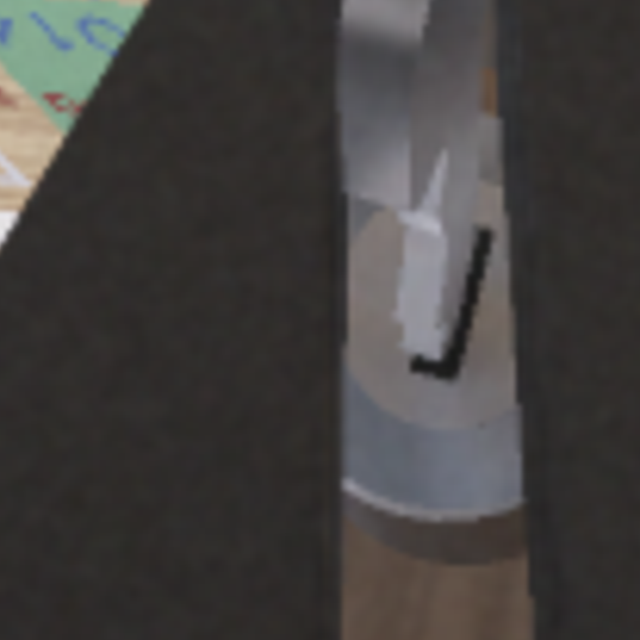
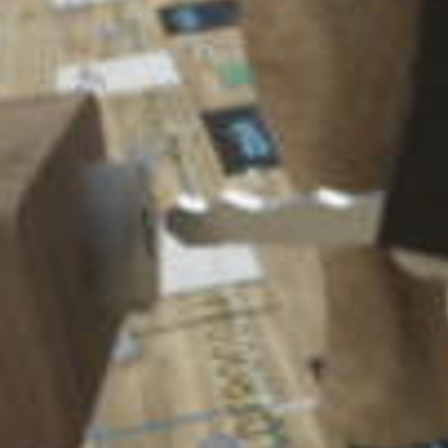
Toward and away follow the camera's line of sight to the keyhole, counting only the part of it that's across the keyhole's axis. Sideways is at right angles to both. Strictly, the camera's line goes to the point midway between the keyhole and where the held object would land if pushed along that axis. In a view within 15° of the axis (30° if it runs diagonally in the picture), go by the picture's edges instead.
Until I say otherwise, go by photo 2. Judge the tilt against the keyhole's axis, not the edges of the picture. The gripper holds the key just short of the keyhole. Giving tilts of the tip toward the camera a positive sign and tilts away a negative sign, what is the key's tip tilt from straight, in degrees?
-7.7°

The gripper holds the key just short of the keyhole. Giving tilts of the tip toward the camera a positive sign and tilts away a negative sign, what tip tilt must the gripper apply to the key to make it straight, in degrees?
+7.7°

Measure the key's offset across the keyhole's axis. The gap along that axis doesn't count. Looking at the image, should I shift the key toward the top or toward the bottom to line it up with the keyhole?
Shift it toward the bottom of the image.

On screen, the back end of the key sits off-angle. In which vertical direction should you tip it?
Up

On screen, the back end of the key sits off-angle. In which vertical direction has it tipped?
Down

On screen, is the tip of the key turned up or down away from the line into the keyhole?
up

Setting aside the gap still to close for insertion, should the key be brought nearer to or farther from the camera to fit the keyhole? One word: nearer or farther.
farther
